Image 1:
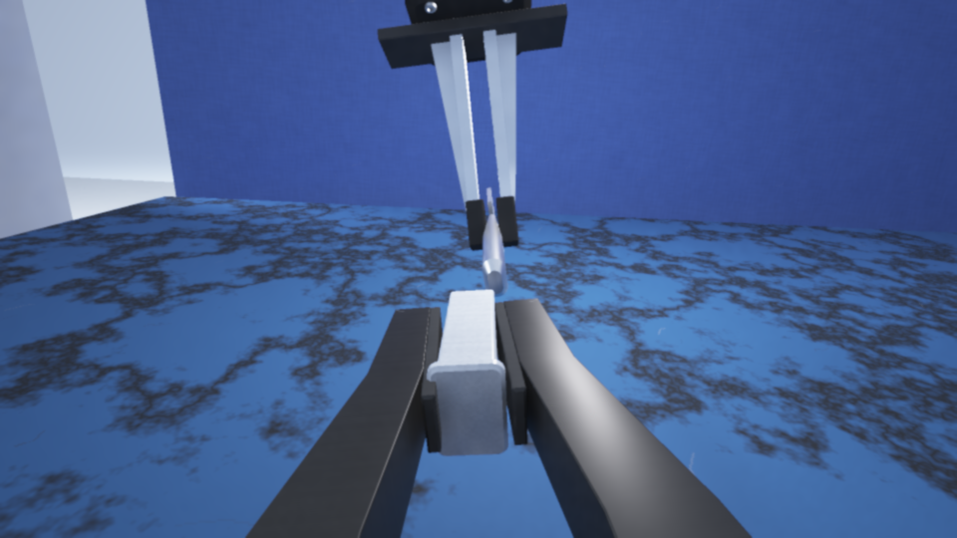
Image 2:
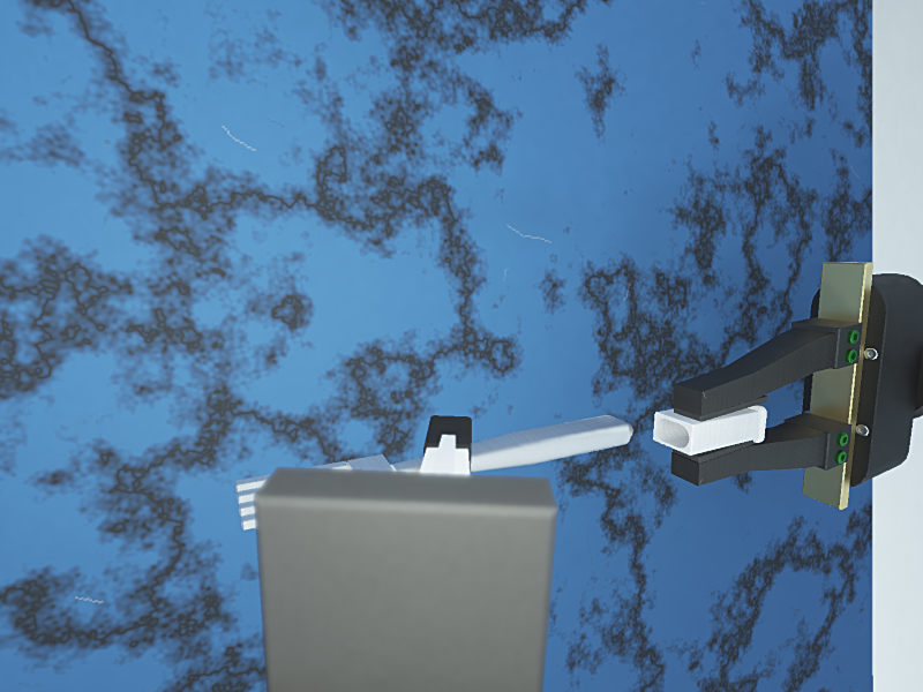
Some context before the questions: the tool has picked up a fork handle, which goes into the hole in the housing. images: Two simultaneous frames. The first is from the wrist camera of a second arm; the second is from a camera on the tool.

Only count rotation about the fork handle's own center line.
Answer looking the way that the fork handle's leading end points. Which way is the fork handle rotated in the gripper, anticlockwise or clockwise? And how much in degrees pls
3° clockwise

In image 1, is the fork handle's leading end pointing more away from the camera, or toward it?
Toward

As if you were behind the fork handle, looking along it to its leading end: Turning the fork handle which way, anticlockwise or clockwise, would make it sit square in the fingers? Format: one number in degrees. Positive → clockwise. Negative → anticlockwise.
-3

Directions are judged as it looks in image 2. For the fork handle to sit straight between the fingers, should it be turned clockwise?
No
